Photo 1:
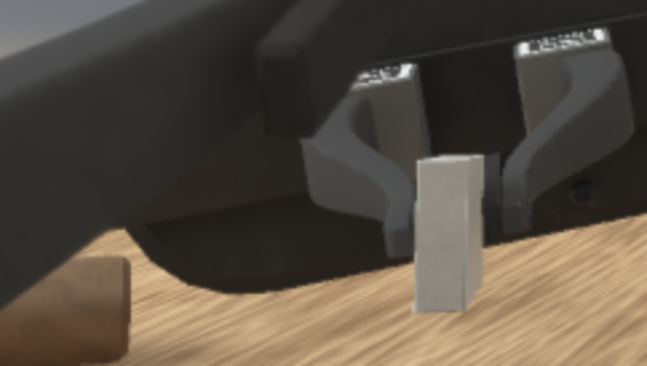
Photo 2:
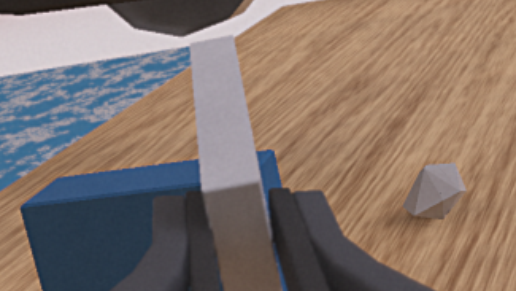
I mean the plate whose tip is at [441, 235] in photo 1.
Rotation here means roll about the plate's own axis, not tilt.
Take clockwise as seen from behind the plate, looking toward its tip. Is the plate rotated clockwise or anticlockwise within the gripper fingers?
anticlockwise
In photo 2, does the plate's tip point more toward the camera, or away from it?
away
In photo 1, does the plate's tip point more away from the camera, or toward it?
toward
